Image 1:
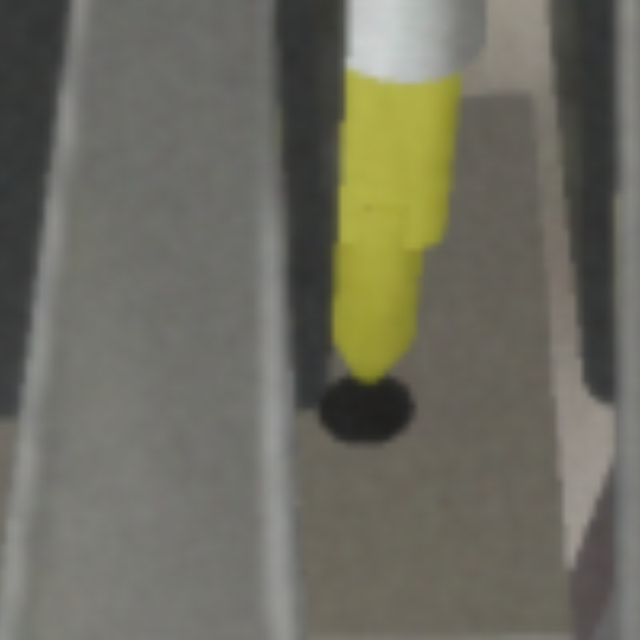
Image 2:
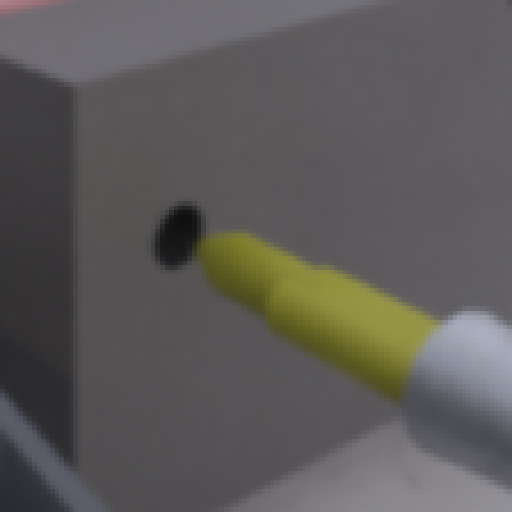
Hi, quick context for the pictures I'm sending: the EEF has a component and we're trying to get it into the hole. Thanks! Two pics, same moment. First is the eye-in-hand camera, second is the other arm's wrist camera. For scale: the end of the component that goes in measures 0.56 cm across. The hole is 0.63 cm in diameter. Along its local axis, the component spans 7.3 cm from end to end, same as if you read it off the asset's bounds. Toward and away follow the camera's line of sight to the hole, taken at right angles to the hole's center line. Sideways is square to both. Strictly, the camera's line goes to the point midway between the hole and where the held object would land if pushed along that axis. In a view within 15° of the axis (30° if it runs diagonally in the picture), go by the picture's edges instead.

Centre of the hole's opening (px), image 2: [179, 236]
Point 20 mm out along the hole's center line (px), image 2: [370, 328]
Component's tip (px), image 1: [368, 365]
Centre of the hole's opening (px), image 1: [366, 408]
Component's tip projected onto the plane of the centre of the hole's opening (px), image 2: [177, 235]
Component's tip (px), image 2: [206, 249]
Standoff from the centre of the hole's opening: 3.5 mm
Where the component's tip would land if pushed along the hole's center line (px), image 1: [369, 409]
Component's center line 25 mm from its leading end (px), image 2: [445, 377]
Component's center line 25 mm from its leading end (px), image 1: [399, 38]
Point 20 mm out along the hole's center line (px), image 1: [355, 144]

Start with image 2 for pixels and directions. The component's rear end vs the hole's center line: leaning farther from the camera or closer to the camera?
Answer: Closer
